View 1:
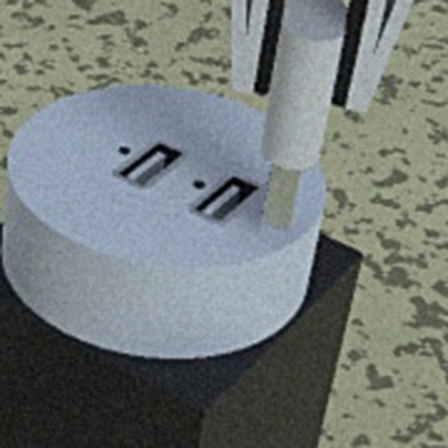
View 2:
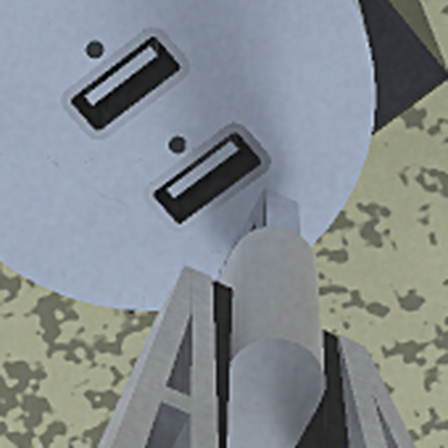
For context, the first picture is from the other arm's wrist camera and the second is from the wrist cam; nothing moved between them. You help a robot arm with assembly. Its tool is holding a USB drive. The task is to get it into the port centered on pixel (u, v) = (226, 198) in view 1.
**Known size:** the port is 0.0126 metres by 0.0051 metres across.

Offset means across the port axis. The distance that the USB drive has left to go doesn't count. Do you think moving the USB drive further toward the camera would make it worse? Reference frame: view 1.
Yes
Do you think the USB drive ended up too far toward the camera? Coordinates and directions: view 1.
Yes
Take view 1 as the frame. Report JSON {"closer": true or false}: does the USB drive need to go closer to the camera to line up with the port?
{"closer": false}
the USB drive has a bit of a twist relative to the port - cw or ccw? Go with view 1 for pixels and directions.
ccw
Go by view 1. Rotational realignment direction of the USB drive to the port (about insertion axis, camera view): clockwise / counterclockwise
clockwise
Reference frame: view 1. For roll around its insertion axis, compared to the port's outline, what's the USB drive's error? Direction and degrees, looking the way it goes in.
Counterclockwise 25°
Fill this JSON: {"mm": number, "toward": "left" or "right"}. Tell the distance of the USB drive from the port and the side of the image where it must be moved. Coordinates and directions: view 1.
{"mm": 8.2, "toward": "left"}
